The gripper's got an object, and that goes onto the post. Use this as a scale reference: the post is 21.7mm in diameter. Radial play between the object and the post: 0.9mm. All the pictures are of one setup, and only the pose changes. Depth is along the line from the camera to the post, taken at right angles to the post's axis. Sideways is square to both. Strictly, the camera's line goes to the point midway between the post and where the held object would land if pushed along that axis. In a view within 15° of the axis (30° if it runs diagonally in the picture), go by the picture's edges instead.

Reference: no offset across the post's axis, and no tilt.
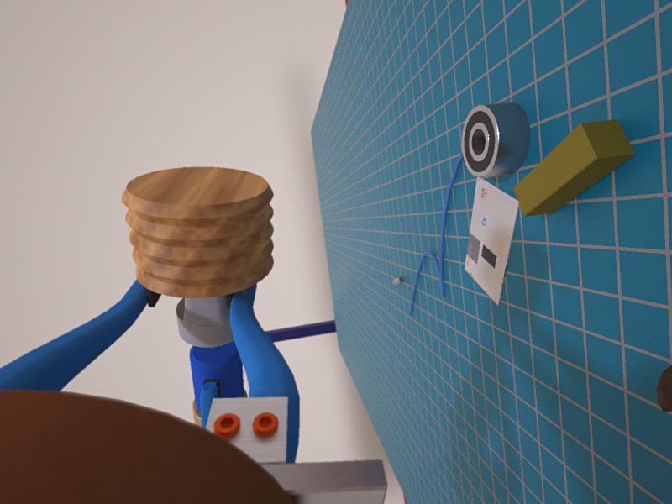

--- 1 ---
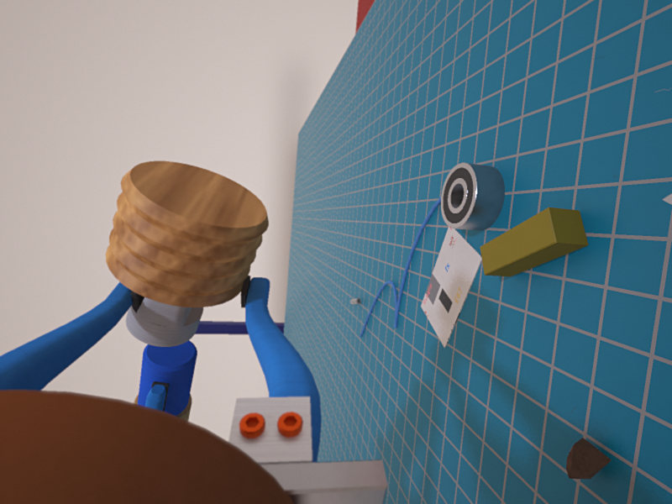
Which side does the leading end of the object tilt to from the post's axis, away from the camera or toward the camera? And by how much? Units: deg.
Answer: away, 2.8 degrees

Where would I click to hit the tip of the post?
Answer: [171, 350]

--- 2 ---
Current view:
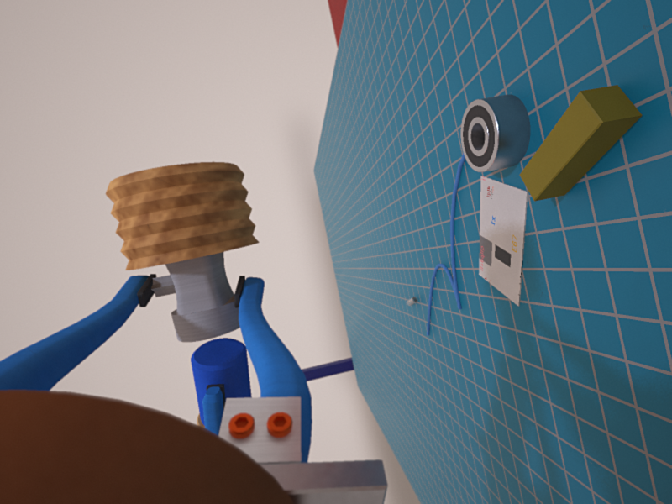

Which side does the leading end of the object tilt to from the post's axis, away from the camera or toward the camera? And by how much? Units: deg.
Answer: toward, 17.1 degrees

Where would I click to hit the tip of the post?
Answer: [218, 351]

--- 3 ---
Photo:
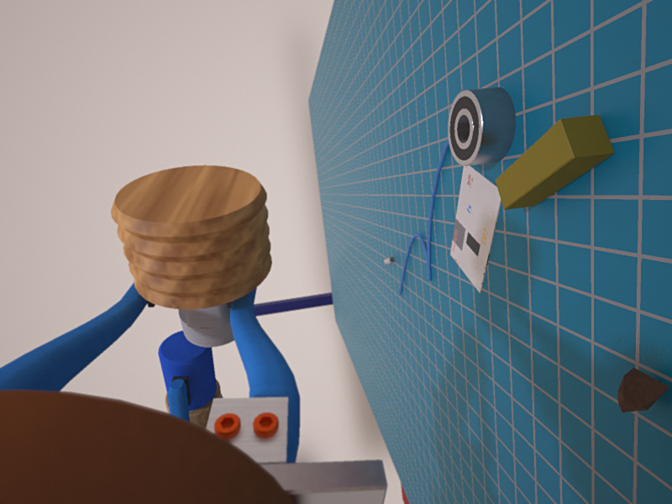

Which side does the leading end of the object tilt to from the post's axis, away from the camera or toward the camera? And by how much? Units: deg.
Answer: away, 1.4 degrees

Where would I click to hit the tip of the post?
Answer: [184, 344]

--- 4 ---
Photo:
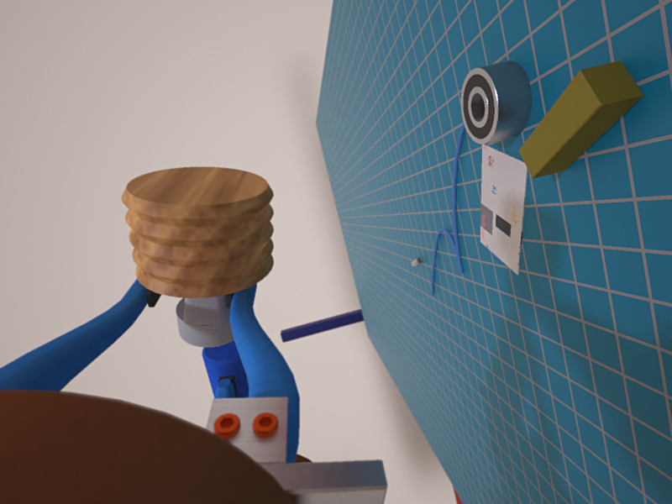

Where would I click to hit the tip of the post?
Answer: [227, 344]

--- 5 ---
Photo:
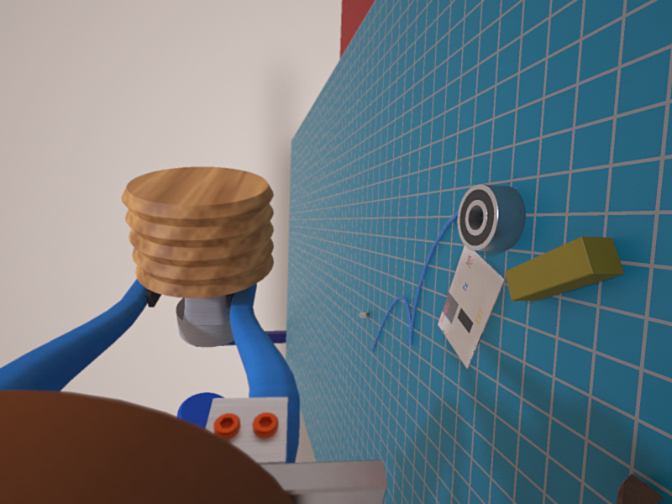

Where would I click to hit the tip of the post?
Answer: [205, 410]

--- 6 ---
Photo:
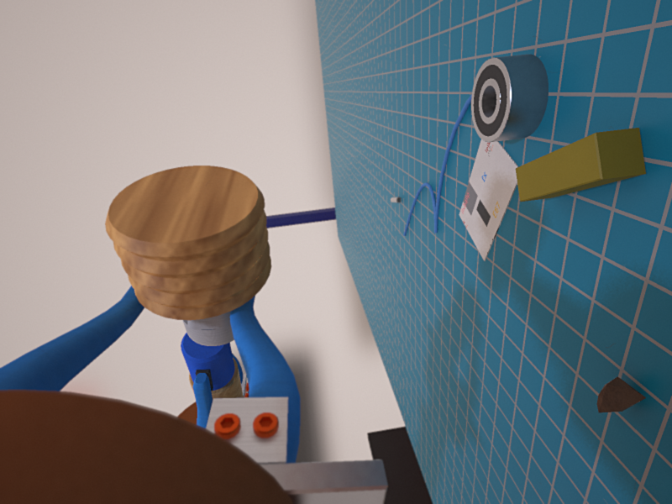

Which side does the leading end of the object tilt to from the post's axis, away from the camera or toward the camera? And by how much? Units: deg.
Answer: toward, 6.1 degrees

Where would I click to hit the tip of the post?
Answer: [204, 340]
